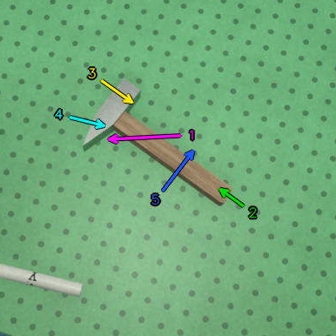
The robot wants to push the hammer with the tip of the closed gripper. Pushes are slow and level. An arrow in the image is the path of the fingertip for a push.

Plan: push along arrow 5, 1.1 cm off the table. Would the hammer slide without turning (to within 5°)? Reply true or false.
false
